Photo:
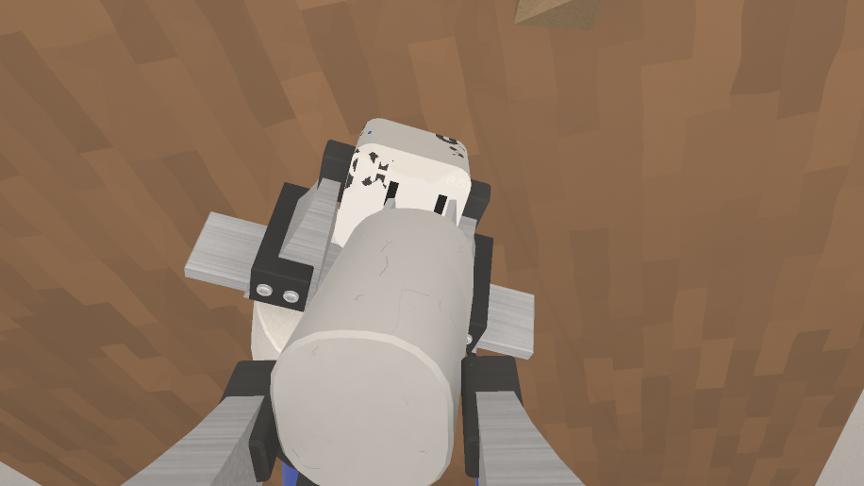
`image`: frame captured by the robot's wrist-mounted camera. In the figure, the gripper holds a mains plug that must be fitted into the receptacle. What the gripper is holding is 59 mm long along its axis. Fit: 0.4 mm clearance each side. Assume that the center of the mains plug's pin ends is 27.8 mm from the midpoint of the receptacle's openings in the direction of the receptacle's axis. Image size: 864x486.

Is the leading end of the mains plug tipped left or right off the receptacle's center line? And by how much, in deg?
right, 7°

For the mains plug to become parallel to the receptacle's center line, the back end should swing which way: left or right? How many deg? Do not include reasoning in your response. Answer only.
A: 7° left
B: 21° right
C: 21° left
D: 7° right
D

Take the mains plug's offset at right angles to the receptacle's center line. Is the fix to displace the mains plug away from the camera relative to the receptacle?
Yes

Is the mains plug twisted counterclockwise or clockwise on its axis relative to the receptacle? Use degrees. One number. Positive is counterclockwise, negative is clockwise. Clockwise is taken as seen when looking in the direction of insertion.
+18

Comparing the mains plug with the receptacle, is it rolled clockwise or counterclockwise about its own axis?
counterclockwise

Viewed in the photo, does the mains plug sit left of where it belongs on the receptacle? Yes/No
No

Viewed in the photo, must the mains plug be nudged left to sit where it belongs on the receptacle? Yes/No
Yes

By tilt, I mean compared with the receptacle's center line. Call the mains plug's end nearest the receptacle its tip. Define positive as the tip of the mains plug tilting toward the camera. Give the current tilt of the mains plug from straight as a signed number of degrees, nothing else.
-2

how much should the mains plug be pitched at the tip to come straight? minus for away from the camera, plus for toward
+2°

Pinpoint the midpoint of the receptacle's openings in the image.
(409, 218)

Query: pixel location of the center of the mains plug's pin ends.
(423, 235)

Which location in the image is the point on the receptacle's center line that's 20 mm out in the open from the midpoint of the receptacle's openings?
(406, 255)

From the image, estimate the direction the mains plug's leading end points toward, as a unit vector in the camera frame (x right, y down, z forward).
[0.11, -0.42, 0.90]

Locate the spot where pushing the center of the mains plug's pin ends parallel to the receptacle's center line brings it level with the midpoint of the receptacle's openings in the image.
(425, 185)

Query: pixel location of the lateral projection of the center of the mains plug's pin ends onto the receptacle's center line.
(405, 272)
